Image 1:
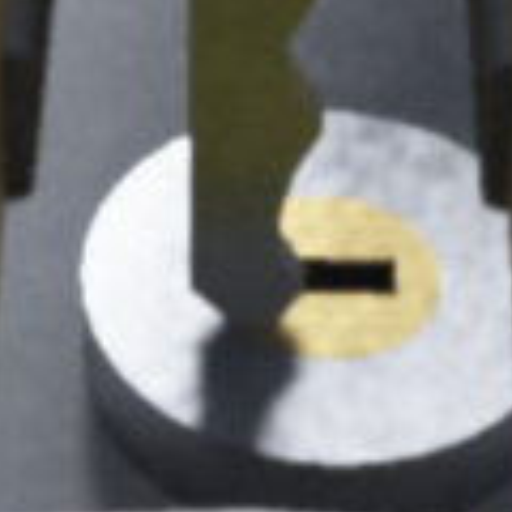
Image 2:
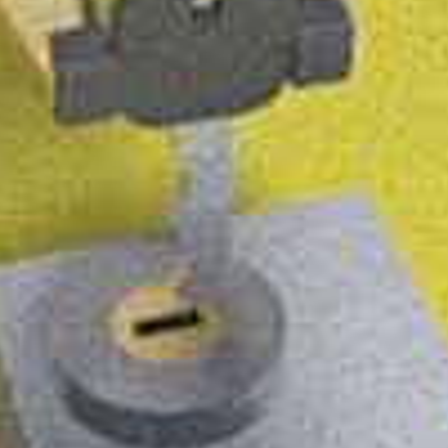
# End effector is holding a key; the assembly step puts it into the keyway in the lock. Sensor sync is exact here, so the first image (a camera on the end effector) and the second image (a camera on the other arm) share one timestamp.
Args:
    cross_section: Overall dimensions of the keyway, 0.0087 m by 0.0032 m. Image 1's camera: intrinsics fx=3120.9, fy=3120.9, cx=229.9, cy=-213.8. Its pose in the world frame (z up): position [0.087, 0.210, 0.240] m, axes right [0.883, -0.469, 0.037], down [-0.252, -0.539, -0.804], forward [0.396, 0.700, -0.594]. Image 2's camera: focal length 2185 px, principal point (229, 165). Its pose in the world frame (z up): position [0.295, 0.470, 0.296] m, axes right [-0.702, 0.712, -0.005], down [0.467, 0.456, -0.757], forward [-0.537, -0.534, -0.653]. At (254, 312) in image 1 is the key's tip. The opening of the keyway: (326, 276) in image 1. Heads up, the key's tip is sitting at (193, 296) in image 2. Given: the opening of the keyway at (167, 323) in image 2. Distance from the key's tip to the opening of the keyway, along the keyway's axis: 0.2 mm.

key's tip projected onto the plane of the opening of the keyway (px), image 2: (193, 297)
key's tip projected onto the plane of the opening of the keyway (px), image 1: (254, 315)
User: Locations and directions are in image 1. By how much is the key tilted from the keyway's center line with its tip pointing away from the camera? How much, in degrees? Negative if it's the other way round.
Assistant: -2.0
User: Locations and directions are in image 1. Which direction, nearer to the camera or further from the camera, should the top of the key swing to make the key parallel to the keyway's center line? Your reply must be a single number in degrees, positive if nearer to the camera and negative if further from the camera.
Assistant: 2.0
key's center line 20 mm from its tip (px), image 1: (259, 57)
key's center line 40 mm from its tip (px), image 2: (200, 54)
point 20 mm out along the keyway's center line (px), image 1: (345, 31)
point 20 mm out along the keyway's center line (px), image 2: (163, 205)
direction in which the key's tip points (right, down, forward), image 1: [-0.01, 0.83, 0.56]
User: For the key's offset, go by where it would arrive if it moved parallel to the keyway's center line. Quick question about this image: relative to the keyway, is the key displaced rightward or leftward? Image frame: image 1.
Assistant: It's displaced leftward.
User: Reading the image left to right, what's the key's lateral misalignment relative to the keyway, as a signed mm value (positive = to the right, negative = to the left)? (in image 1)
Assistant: -4.3 mm
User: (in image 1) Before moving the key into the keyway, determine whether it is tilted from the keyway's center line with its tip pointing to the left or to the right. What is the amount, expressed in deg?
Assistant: right, 1.6°
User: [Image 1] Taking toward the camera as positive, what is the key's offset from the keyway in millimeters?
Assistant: 3.7 mm
